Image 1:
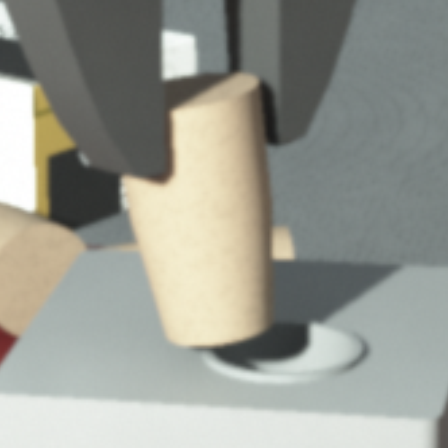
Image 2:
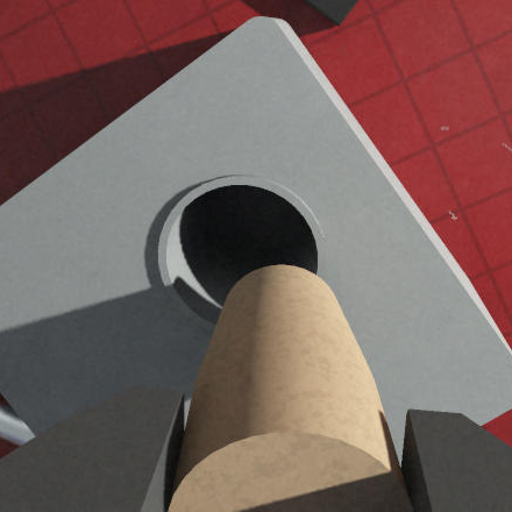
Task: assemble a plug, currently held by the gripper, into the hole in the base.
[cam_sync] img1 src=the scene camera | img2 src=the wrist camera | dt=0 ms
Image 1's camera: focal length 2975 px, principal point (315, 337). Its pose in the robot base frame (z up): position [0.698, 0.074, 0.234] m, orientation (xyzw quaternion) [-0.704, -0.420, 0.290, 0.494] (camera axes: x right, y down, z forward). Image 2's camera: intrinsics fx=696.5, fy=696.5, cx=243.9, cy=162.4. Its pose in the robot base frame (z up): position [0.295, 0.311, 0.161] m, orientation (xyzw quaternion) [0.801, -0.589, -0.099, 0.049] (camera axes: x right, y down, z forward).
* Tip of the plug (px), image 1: (220, 327)
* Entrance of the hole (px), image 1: (282, 347)
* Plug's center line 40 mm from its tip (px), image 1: (186, 113)
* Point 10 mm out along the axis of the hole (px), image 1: (282, 294)
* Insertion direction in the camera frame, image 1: [-0.01, 0.94, 0.34]
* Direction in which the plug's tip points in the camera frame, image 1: [0.14, 0.94, 0.30]
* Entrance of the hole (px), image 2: (241, 259)
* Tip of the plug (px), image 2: (280, 317)
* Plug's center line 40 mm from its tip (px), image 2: (289, 505)
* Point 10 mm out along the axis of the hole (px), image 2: (234, 280)
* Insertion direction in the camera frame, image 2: [0.10, -0.20, 0.98]
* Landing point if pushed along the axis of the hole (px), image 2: (281, 309)
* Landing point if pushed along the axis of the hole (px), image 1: (220, 344)
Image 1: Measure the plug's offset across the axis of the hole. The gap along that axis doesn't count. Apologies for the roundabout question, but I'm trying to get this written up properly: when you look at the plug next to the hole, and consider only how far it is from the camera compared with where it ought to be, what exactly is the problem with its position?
It's too far from the camera
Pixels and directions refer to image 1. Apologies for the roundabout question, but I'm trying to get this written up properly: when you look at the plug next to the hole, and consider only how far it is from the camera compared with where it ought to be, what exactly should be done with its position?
Move it closer to the camera
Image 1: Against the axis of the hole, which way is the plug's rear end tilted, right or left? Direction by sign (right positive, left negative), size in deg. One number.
-8
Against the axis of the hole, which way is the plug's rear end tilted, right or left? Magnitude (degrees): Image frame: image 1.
Left, 8 deg
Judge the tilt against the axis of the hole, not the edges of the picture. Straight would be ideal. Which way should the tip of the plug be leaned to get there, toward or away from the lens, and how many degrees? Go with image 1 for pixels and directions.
Away from the lens, 3°
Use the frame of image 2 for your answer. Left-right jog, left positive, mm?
8.5 mm
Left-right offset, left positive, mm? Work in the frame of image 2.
-8.5 mm
